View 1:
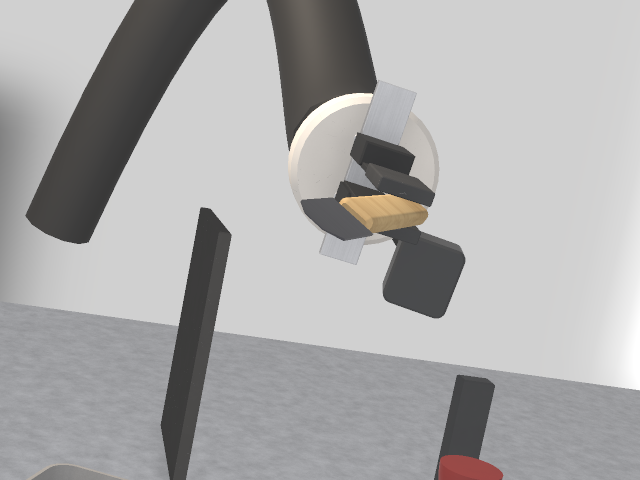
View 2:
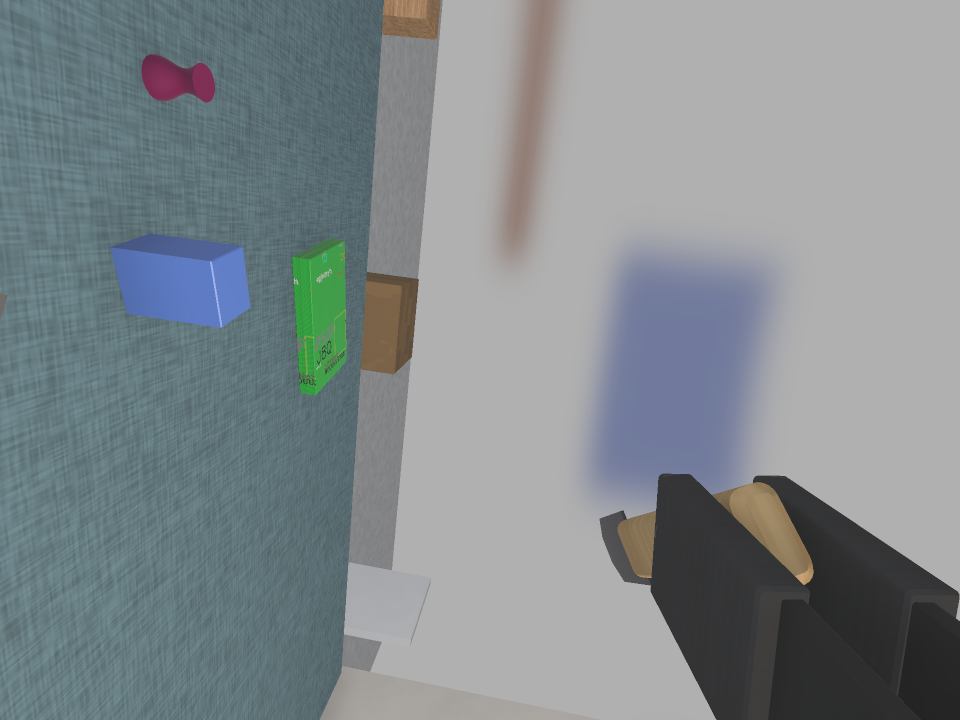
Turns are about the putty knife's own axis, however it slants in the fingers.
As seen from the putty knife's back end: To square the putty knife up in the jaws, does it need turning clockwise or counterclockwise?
Clockwise
